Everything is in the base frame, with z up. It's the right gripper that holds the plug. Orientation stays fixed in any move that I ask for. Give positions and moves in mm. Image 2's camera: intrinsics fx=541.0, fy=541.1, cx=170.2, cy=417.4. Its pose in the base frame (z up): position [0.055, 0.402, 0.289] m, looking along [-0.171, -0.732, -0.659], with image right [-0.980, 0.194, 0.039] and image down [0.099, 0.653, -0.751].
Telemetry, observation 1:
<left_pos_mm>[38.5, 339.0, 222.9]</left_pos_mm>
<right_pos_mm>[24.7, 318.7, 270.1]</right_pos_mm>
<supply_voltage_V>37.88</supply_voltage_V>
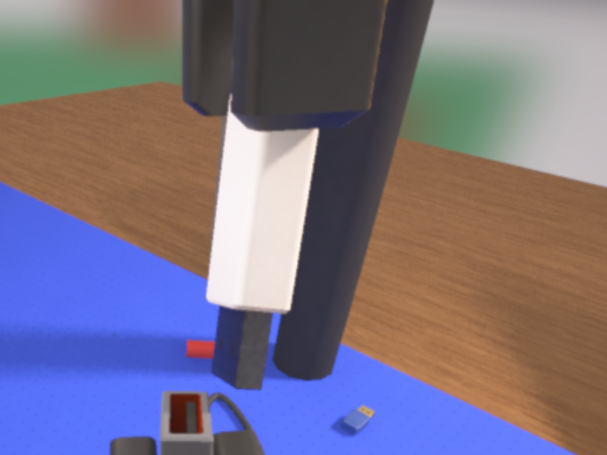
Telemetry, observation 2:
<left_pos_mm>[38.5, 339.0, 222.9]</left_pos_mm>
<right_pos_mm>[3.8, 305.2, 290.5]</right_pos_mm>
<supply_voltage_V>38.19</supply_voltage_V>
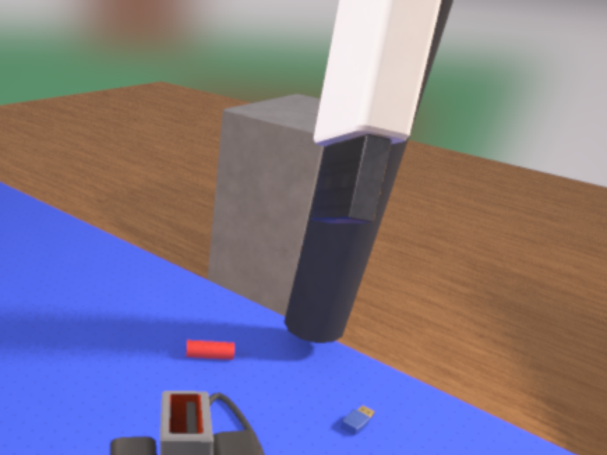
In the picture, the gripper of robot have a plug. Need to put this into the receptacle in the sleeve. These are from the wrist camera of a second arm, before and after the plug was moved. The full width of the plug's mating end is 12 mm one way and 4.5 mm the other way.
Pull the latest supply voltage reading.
38.19 V
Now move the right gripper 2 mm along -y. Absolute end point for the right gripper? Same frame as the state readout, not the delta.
[3.8, 303.2, 290.5]
